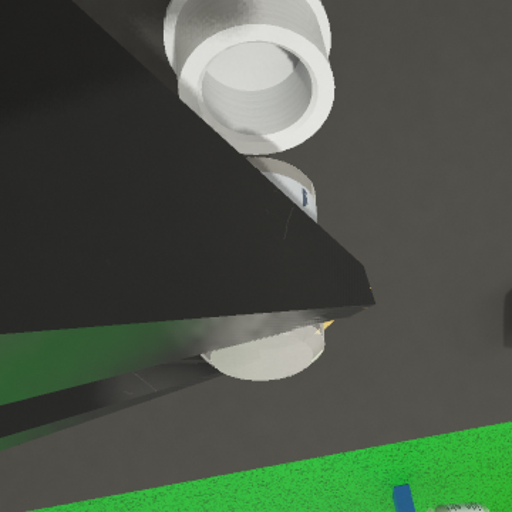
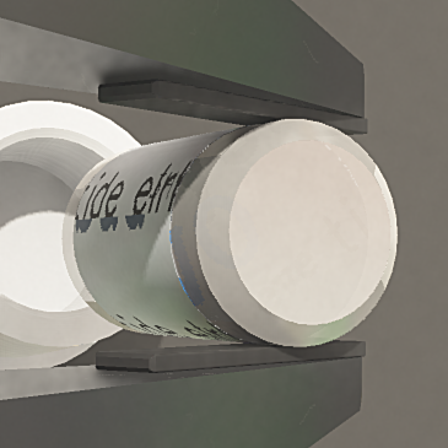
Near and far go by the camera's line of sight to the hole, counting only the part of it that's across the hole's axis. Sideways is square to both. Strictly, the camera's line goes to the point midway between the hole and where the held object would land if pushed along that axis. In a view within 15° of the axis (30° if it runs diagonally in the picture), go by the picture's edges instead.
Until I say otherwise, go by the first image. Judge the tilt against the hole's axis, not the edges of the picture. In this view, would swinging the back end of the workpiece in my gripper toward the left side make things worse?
Yes

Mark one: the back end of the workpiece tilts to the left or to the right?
left

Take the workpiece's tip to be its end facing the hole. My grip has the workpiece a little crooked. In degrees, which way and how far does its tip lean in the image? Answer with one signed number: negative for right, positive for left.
-6°

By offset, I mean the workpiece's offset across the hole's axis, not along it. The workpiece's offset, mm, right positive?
-2.6 mm

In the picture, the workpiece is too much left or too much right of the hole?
Too much left

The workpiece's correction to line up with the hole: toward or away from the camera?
Toward

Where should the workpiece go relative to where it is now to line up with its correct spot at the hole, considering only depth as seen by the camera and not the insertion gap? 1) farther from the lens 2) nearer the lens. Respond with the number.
2

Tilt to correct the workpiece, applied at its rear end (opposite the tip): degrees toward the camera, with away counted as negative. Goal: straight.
4°

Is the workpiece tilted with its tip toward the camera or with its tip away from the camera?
It's tilted 4° with its tip toward the camera.
